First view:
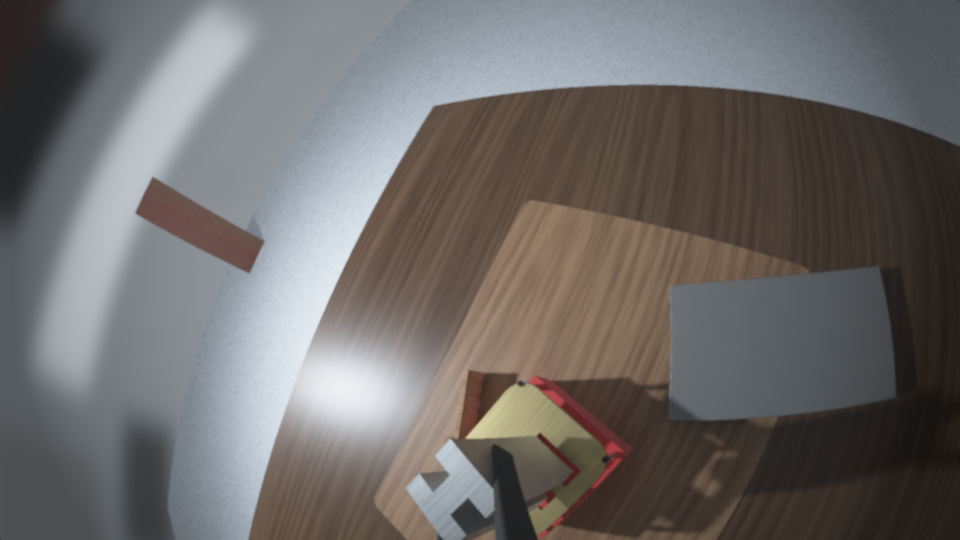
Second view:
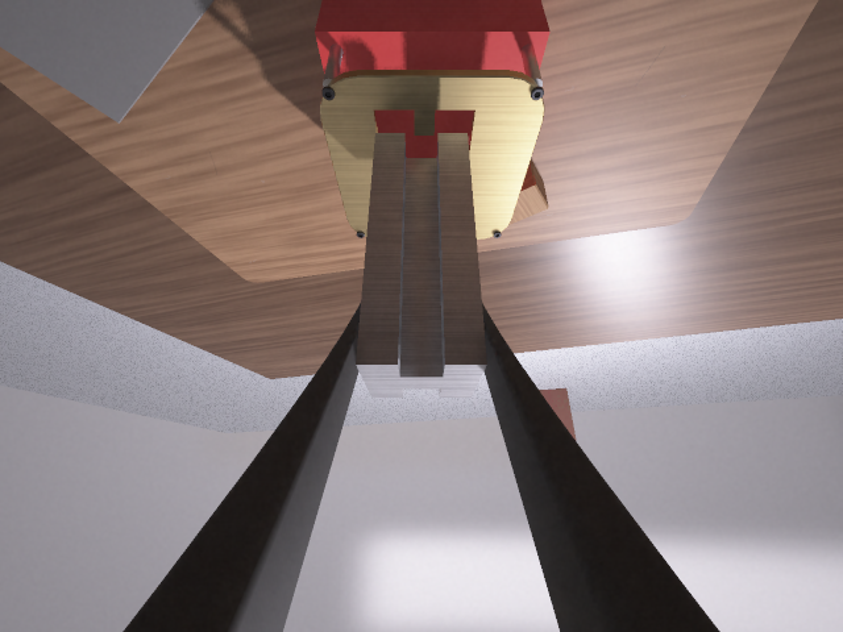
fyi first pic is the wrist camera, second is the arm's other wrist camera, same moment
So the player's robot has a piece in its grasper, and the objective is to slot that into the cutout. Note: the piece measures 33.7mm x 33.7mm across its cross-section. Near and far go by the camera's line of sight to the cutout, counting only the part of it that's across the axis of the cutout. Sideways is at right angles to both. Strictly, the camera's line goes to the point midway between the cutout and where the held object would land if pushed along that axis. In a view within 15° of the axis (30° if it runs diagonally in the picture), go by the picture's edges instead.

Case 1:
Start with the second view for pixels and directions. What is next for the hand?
It's lined up and straight, so push it straight in.
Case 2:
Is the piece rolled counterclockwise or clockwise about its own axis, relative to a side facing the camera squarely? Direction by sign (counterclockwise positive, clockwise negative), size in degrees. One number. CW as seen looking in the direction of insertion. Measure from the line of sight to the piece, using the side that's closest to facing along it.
0
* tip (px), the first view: [536, 472]
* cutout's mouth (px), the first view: [540, 471]
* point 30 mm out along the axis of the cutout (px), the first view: [521, 478]
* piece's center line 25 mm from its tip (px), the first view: [518, 477]
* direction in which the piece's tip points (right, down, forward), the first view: [0.52, 0.39, 0.76]
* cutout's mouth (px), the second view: [424, 152]
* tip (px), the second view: [421, 170]
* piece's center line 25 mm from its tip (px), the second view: [421, 217]
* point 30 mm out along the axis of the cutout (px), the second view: [424, 207]
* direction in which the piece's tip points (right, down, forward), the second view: [0.00, -0.89, 0.45]
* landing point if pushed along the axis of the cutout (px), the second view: [421, 153]
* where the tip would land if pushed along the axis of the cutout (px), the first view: [541, 470]
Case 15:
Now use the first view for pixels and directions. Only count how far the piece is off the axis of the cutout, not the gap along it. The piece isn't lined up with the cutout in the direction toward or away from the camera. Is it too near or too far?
Too near
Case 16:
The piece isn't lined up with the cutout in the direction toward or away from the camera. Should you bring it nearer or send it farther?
Farther
